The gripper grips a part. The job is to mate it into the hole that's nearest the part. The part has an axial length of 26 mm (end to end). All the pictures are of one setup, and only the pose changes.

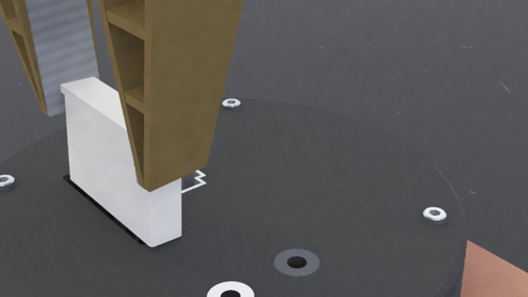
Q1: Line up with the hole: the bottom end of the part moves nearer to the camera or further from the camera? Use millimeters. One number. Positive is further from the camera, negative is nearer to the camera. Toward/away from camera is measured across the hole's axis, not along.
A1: 2.8

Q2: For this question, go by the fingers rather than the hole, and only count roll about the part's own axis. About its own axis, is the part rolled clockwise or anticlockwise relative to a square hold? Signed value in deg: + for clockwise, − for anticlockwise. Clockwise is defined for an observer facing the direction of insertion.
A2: 0

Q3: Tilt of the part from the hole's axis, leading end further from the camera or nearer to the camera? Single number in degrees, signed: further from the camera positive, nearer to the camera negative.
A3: -1

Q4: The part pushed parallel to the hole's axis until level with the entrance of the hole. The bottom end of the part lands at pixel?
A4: (123, 207)

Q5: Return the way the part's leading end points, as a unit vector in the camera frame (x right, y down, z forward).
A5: [-0.04, 0.91, 0.40]

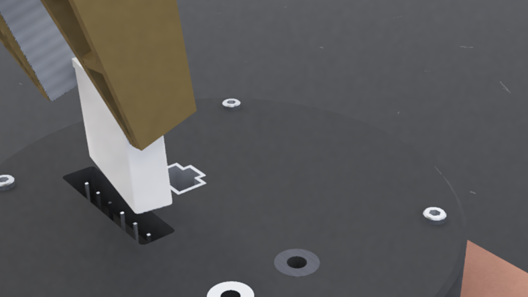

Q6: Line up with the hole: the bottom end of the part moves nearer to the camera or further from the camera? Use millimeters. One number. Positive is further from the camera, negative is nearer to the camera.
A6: 4.8

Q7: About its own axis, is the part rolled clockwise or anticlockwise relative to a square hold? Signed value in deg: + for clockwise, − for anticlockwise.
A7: 11

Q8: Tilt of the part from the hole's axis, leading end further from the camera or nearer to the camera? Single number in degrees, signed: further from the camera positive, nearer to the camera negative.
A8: -6

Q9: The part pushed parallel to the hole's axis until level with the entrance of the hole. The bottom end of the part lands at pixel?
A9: (131, 211)

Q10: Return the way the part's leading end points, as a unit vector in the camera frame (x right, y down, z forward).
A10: [0.08, 0.94, 0.34]

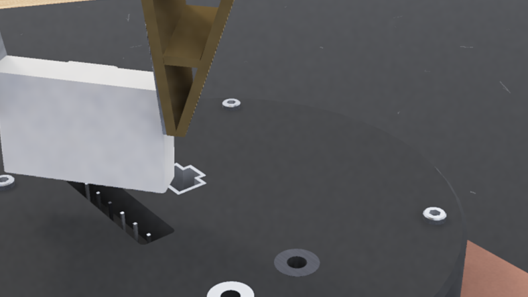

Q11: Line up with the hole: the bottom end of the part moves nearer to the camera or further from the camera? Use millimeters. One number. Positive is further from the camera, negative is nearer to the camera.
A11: 3.0

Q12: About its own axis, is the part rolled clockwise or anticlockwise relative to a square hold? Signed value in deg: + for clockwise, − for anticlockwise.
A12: 0

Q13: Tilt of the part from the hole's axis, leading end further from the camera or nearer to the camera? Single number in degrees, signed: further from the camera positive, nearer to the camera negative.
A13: 1

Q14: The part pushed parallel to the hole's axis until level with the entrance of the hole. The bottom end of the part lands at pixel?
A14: (93, 211)

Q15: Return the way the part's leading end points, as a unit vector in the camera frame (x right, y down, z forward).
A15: [-0.04, 0.90, 0.44]

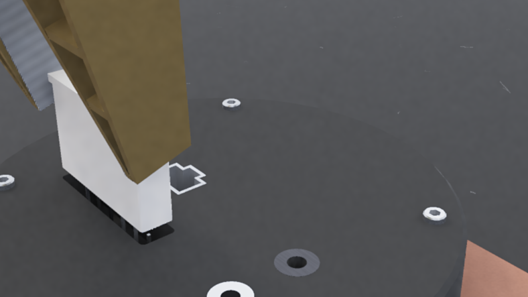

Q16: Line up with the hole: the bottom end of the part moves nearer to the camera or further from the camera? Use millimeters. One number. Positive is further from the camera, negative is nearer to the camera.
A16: 0.0

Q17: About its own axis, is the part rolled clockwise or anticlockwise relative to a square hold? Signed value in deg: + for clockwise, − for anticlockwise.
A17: 0

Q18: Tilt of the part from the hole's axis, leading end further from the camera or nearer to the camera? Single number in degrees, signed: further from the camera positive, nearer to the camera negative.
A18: 0

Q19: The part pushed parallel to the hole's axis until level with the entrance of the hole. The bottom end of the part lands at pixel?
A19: (115, 202)

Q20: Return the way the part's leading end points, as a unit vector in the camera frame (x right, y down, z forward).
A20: [0.00, 0.90, 0.43]
